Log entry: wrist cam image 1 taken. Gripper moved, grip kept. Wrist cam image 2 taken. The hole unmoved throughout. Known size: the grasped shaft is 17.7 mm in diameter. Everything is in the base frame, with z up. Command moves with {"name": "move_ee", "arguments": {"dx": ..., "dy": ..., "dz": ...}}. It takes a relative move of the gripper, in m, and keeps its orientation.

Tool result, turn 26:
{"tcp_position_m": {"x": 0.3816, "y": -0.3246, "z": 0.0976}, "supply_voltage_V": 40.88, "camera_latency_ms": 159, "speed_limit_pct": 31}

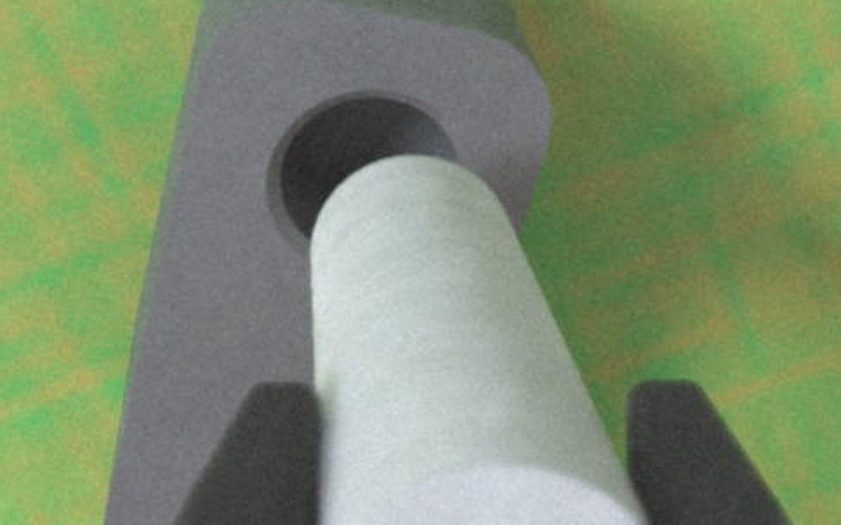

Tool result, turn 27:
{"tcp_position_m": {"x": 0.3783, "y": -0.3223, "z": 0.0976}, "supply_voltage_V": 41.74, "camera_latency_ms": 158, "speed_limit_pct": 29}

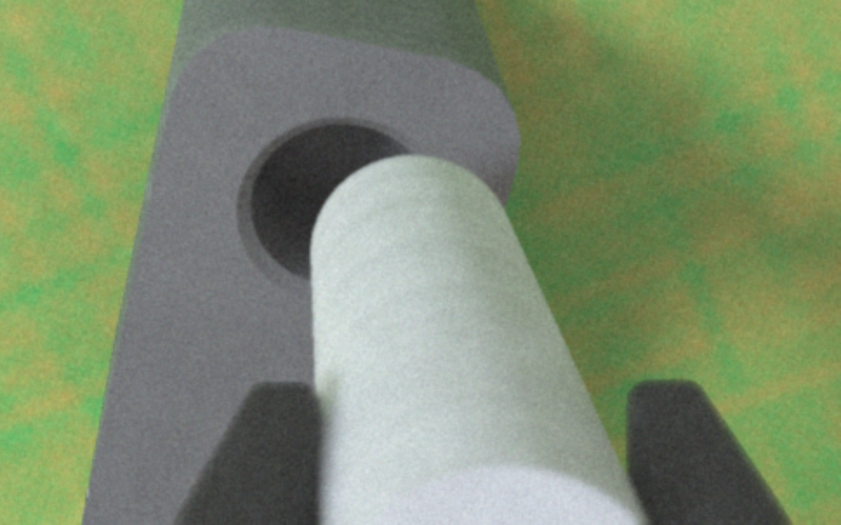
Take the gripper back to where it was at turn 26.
{"name": "move_ee", "arguments": {"dx": 0.0033, "dy": -0.0023, "dz": 0.0000}}

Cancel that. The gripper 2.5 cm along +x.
{"name": "move_ee", "arguments": {"dx": 0.0250, "dy": 0.0000, "dz": 0.0000}}
